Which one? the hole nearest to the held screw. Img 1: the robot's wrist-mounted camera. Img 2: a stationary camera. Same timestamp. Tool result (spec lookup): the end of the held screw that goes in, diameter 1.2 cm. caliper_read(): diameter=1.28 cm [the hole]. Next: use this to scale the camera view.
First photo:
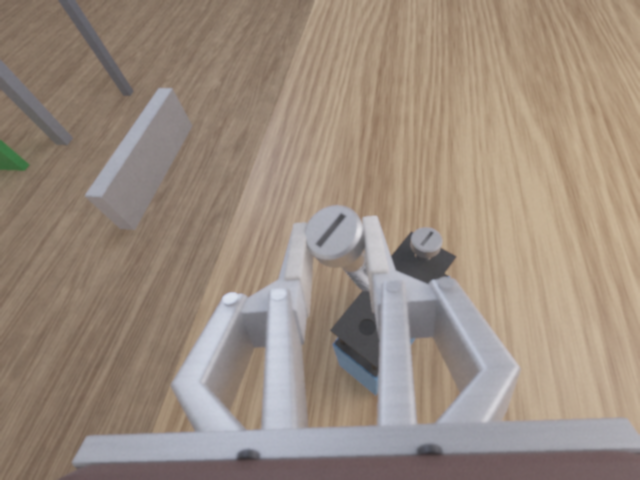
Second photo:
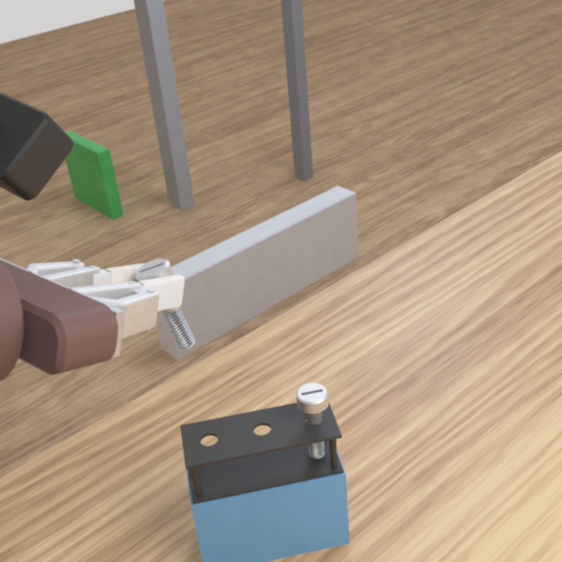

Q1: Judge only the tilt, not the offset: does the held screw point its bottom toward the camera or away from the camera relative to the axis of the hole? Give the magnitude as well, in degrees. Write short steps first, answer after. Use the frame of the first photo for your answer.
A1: Bottom at (366, 280)
50 mm back along its center line: (338, 240)
If it were straight, that would be at (365, 225)
The difference has a component of 12.3 px toward the camera
At about 2.08 px/mm, that's 12.3 / 2.08 = 5.9 mm
Its back end leans asin(5.9 / 50) = 7° that way, so its bottom points away from the camera
So: away, 7°
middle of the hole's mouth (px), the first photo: (367, 327)
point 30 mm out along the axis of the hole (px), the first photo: (366, 312)
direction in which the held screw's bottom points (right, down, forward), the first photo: [0.34, 0.42, 0.84]
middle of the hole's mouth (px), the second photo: (209, 439)
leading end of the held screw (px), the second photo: (187, 344)
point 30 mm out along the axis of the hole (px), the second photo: (203, 407)
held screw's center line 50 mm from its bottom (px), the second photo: (157, 280)
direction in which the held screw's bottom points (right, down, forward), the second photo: [0.32, 0.83, 0.45]
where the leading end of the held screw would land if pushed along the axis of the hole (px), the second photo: (205, 443)
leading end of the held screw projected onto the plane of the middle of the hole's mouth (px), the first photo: (368, 333)

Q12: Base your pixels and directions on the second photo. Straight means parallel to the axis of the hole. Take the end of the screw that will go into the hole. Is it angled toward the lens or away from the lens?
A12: Toward the lens

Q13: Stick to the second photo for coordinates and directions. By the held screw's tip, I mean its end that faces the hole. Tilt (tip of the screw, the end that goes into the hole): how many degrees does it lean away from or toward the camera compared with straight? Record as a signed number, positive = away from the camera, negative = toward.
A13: -6°
